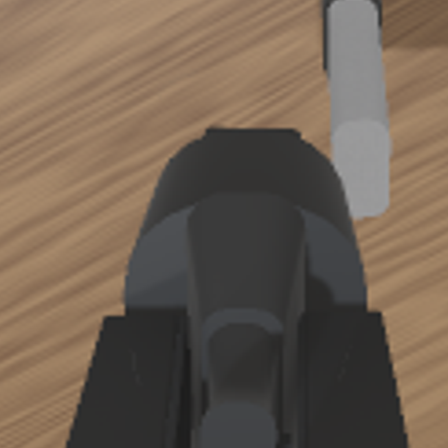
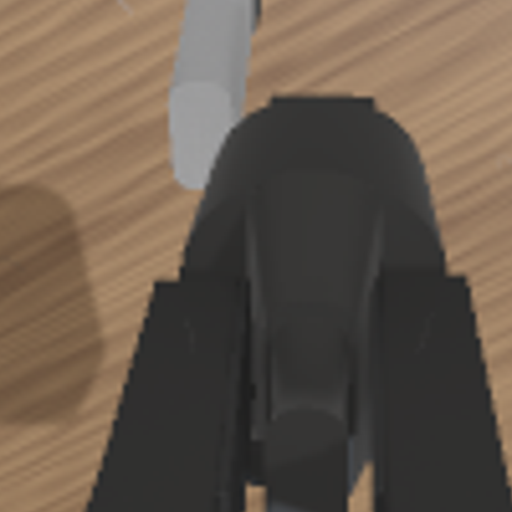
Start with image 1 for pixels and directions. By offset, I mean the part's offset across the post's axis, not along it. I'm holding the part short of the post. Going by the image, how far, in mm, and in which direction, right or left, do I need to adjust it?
13.5 mm, right
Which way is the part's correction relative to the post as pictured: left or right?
Right
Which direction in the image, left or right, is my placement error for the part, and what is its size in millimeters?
Left, 13.5 mm
